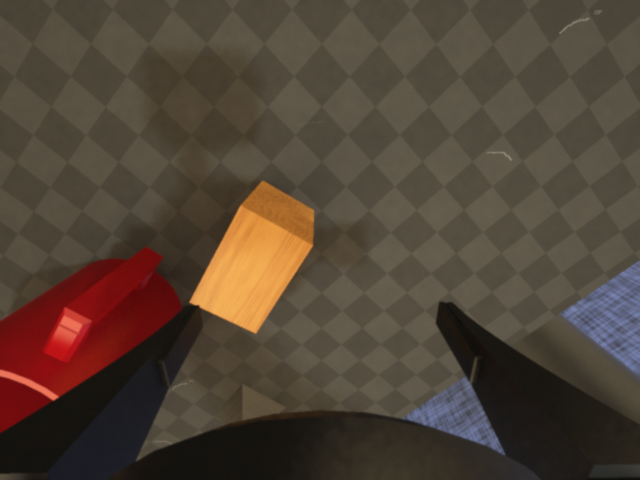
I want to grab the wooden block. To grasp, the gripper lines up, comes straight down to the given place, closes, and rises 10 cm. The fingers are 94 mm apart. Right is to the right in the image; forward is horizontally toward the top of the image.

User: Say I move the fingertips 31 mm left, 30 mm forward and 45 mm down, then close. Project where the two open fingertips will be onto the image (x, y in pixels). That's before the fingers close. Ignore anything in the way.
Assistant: (163, 211) and (351, 209)

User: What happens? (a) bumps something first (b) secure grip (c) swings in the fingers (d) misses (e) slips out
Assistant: e

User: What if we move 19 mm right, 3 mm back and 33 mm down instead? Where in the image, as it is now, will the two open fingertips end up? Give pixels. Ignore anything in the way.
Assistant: (264, 281) and (450, 278)

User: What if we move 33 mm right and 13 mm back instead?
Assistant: (285, 341) and (510, 338)

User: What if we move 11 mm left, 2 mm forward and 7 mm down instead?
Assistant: (179, 300) and (404, 298)

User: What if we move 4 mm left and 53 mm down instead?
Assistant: (226, 259) and (394, 257)

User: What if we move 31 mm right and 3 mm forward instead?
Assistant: (278, 309) and (515, 306)

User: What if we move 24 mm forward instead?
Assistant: (191, 261) and (444, 258)
